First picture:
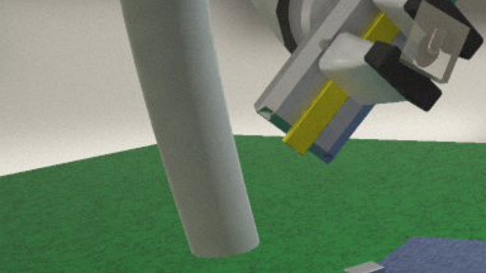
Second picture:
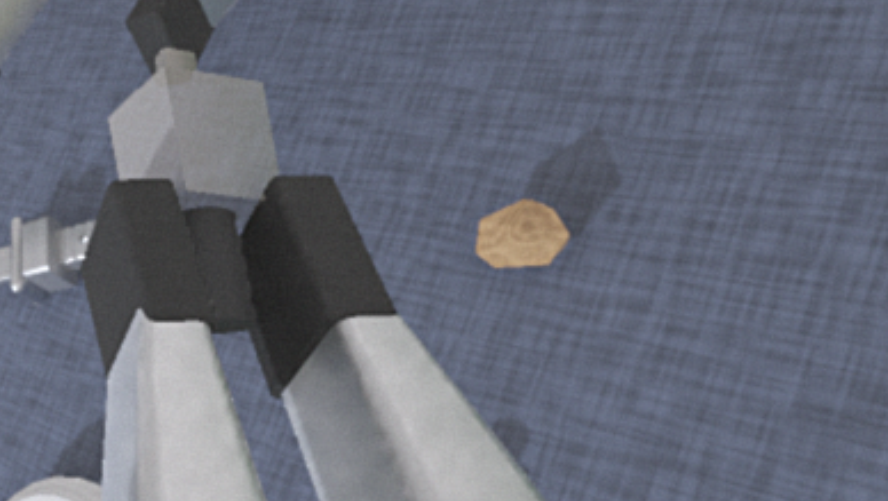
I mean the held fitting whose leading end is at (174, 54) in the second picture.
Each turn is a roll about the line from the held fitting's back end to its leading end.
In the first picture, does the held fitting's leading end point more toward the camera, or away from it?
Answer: Toward
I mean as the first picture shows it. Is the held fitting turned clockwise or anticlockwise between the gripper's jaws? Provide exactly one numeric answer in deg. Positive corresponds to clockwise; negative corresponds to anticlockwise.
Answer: -16
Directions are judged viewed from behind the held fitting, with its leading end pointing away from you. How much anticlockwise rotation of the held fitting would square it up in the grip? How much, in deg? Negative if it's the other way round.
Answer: +16
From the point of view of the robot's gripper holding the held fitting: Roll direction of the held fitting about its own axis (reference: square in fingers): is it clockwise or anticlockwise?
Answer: Clockwise
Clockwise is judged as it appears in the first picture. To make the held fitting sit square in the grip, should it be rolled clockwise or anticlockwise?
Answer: Clockwise
